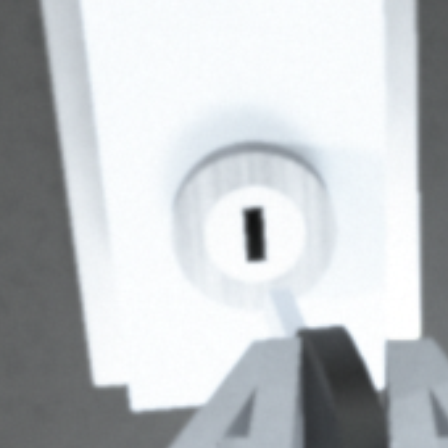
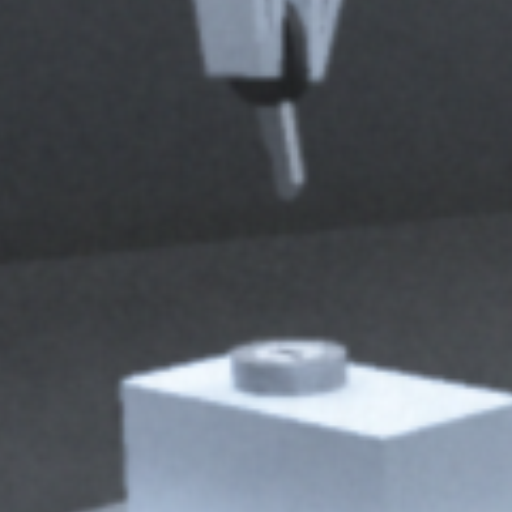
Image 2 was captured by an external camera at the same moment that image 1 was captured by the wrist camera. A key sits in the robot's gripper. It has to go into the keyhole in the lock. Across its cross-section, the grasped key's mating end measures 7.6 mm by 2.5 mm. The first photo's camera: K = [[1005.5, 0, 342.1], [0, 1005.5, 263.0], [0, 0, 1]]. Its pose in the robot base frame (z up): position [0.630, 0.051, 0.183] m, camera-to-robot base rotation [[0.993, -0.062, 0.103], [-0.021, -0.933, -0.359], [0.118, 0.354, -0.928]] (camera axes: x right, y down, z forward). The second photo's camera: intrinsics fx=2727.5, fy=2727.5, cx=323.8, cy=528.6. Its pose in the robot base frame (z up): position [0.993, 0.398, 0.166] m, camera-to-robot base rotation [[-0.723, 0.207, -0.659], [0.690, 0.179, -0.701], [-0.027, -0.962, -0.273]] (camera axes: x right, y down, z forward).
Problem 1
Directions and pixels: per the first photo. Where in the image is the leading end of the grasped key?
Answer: (274,308)
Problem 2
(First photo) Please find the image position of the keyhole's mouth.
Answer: (254,234)
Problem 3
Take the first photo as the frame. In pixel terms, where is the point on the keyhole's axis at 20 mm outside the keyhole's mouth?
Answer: (261,289)
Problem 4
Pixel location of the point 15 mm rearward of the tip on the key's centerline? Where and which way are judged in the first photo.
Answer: (302,378)
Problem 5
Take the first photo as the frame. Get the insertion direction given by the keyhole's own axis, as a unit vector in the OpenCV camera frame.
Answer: [-0.12, -0.35, 0.93]
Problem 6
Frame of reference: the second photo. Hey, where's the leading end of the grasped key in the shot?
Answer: (288,197)
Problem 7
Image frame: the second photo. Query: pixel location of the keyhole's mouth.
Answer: (288,352)
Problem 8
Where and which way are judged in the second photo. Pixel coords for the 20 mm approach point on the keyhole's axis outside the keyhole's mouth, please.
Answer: (285,253)
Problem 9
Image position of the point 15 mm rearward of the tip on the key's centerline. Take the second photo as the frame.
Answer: (275,121)
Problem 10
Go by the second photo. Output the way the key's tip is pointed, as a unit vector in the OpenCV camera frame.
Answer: [0.16, 0.94, 0.30]
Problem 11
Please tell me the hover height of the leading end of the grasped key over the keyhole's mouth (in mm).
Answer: 31.5
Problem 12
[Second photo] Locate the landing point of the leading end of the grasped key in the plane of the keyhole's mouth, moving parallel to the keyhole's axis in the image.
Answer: (292,355)
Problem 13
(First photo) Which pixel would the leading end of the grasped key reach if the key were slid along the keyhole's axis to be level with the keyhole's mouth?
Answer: (261,217)
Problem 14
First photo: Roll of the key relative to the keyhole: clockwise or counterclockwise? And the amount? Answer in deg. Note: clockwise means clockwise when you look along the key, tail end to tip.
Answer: 2° clockwise
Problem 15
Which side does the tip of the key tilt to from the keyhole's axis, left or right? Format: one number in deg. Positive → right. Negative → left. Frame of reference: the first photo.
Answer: -6
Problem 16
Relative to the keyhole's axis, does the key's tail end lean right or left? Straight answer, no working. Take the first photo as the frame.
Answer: Right
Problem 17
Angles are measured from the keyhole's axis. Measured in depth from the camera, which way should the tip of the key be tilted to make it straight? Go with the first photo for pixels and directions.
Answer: Away from the camera
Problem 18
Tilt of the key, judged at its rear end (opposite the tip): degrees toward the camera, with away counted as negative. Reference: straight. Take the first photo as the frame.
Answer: -4°
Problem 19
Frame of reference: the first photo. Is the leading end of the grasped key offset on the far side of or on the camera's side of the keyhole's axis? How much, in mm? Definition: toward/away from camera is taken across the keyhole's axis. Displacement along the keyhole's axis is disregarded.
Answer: 2.4 mm to the camera's side
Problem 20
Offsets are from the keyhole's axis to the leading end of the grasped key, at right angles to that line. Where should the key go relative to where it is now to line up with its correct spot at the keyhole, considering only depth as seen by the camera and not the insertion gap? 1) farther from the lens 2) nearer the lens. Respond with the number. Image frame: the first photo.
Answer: 1
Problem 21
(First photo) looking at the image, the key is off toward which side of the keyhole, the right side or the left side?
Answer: the right side
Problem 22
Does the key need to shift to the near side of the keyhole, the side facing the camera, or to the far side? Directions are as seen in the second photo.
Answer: far
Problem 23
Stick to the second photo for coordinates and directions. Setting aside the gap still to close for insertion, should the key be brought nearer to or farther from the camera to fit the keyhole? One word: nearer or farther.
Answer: farther
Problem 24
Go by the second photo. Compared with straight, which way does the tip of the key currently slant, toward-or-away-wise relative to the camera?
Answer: Away from the camera
